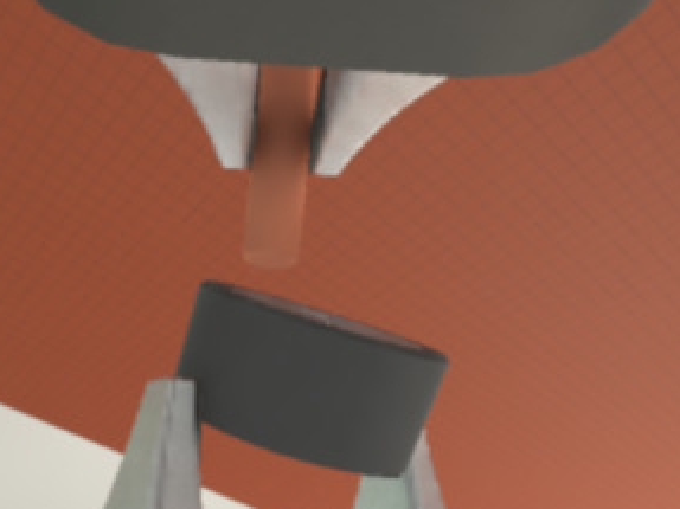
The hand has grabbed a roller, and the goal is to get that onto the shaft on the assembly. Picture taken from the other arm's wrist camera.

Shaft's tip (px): [269, 263]
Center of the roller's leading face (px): [325, 316]
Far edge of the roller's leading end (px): [326, 311]
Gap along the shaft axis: 9.5 mm
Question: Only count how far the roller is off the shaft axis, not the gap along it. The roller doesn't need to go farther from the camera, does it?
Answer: Yes, it does.
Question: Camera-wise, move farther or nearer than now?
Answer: Farther
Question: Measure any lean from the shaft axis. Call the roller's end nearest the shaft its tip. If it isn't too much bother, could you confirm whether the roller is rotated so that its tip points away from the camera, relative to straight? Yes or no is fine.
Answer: No
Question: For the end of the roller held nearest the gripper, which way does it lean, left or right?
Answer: left
